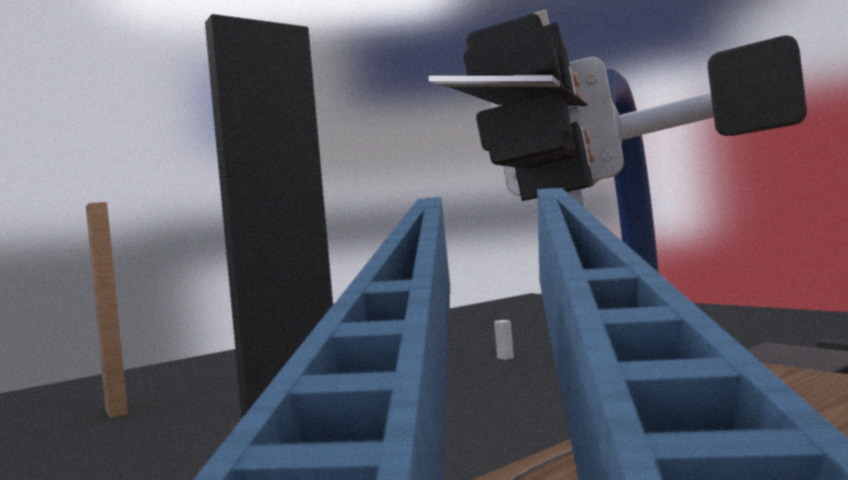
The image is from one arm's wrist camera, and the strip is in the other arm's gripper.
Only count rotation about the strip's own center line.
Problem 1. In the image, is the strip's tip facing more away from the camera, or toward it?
Toward
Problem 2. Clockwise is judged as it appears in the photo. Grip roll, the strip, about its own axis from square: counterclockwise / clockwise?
Clockwise
